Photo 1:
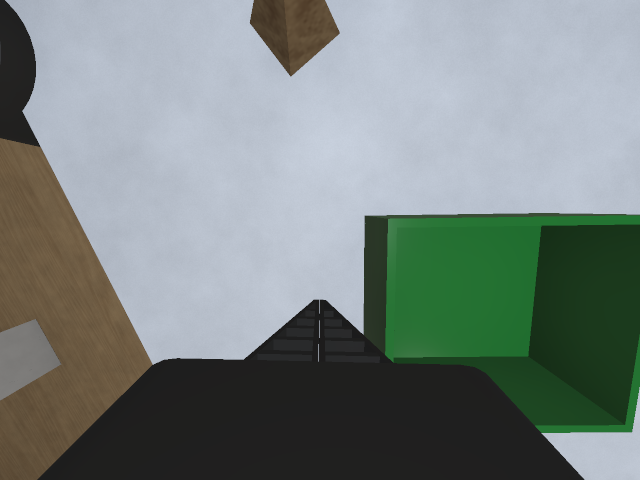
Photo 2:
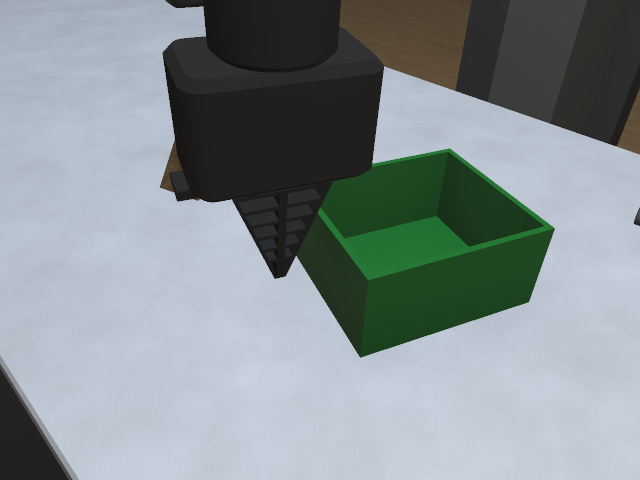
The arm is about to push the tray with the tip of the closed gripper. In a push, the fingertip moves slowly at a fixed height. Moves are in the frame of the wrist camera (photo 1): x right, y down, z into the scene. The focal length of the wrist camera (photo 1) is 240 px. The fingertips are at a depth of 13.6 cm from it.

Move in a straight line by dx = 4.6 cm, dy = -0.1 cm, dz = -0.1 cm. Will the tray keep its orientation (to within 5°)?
Yes
